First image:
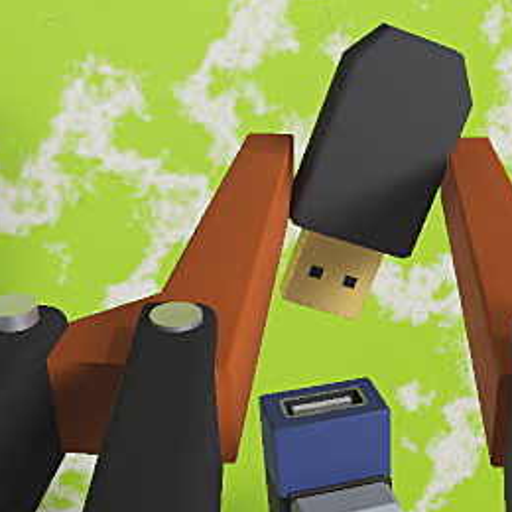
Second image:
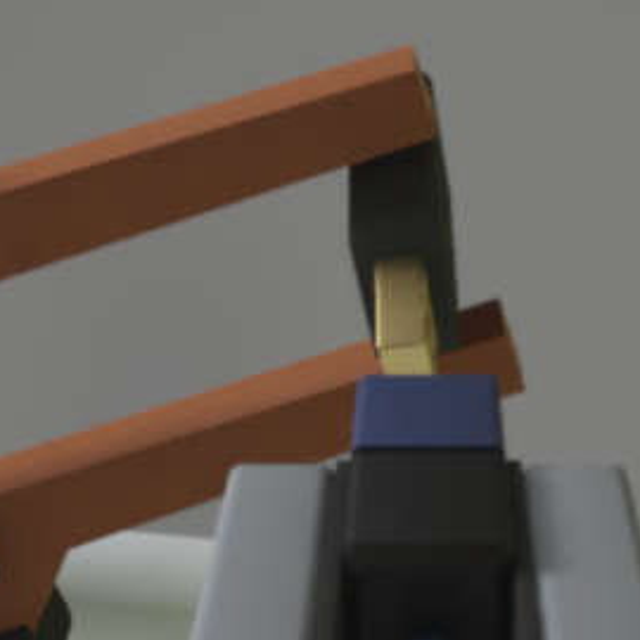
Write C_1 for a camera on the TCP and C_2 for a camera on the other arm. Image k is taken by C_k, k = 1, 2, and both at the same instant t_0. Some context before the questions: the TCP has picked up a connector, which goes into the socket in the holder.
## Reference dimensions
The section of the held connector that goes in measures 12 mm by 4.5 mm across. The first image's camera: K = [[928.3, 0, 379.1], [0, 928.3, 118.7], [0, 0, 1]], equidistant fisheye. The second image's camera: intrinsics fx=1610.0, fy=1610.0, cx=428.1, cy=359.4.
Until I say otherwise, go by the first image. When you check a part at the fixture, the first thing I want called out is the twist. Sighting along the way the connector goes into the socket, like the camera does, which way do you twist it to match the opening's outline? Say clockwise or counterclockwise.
counterclockwise
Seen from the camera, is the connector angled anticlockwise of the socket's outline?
No
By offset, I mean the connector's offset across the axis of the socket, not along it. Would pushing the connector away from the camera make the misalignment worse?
No
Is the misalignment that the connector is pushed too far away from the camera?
No
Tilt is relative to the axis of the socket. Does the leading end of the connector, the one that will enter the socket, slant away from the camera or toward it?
toward
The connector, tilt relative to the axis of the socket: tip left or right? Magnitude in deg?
left, 23°
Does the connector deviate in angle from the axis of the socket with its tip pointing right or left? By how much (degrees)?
left, 23°
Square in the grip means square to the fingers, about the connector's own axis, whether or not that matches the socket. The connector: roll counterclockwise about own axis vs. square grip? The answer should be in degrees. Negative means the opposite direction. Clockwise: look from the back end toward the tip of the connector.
11
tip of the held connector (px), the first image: (317,304)
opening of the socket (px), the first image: (323,402)
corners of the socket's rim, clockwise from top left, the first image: (281,401), (355,388), (365,403), (289,416)
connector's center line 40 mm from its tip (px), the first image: (417,53)
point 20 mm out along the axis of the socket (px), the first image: (317,289)
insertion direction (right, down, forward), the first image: [0.02, 0.97, 0.25]
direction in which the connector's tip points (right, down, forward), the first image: [-0.36, 0.92, 0.15]
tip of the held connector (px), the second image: (410,389)
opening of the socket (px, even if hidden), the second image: (428,475)
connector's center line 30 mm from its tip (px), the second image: (402,181)
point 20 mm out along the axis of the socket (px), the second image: (428,376)
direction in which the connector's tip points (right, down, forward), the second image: [0.04, 0.73, -0.68]
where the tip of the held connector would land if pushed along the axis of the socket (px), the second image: (408,481)
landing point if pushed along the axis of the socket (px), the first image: (322,408)
